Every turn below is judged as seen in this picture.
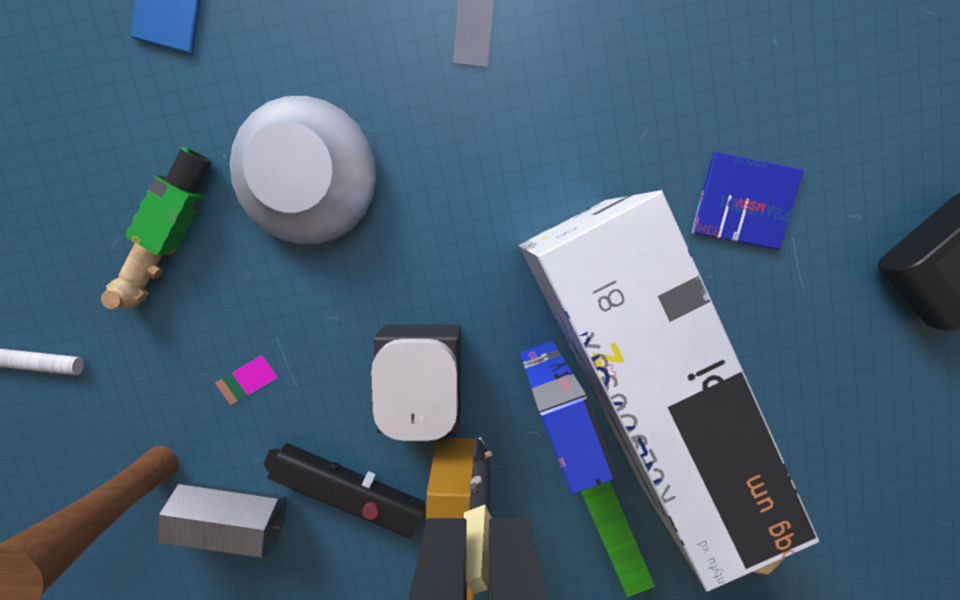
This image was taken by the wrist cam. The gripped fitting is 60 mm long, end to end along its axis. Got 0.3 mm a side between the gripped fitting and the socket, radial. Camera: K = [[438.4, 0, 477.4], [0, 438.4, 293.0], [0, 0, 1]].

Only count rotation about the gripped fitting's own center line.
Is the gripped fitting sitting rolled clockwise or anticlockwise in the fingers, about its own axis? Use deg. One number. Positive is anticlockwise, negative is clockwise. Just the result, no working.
24
